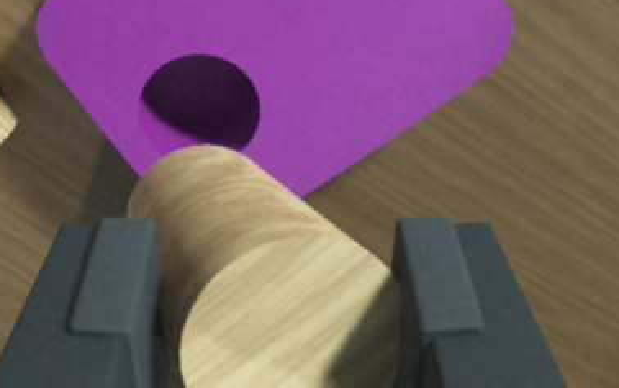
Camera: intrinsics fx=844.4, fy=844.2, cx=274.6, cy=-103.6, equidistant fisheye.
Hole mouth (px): (199, 111)
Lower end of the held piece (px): (203, 219)
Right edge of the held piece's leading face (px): (277, 213)
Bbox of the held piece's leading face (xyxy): [126, 145, 277, 290]
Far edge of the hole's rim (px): (201, 166)
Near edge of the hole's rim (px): (198, 54)
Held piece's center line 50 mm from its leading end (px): (298, 345)
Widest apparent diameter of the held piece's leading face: 153 px
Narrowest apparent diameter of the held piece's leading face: 143 px
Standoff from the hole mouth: 48 mm
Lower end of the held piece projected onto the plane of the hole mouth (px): (199, 104)
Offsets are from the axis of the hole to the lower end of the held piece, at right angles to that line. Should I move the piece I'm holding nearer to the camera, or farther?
I should move it farther.
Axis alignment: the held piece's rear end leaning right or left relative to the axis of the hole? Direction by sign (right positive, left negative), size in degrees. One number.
10
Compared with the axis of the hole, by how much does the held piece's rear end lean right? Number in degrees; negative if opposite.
10
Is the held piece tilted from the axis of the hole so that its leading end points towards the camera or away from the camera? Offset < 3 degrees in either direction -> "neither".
Away
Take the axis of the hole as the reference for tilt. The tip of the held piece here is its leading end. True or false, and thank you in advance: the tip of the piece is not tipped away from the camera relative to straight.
False
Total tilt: 17 degrees
